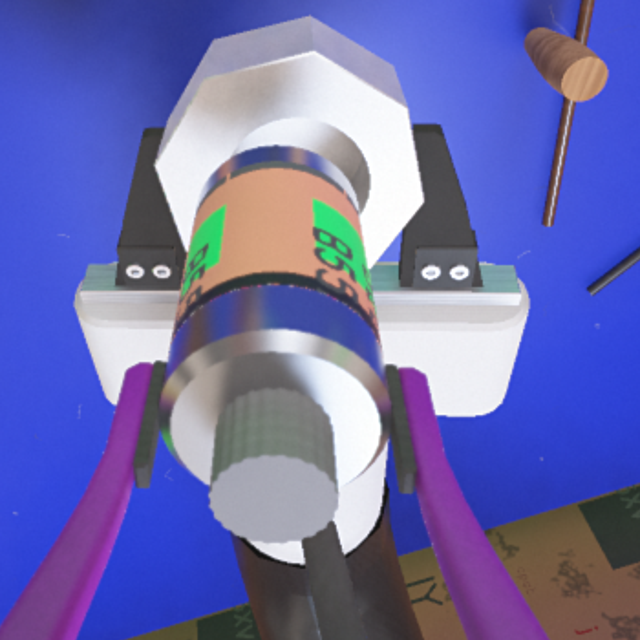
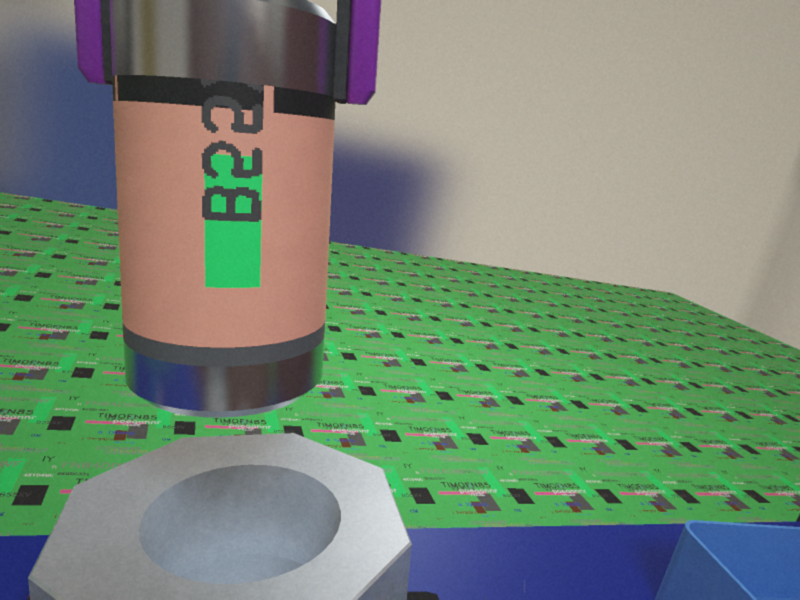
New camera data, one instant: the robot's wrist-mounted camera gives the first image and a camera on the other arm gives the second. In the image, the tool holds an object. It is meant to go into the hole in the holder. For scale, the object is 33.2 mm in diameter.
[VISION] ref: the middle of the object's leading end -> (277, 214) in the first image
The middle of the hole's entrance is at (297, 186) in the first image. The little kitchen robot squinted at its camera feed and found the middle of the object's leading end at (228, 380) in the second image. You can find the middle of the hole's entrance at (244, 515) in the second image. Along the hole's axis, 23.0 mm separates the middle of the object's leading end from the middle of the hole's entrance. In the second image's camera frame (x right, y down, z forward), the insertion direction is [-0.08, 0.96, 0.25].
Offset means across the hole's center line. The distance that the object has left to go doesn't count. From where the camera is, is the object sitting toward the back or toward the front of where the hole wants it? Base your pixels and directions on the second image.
back
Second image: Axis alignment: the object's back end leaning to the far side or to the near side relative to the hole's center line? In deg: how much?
0.0 degrees
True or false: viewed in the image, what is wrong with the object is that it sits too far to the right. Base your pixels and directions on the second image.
False
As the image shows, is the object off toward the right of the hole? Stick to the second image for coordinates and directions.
No
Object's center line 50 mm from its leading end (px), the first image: (275, 377)
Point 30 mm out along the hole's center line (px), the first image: (299, 255)
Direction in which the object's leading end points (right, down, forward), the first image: [0.03, -0.52, 0.85]
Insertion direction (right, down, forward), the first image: [0.03, -0.52, 0.85]
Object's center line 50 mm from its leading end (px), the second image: (229, 83)
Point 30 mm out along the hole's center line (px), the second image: (246, 356)
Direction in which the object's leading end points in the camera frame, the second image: [-0.08, 0.96, 0.25]
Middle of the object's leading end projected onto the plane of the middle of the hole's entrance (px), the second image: (227, 495)
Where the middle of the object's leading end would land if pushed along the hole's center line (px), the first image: (277, 164)
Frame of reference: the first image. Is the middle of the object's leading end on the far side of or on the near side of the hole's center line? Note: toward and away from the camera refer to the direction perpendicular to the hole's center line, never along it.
Near side
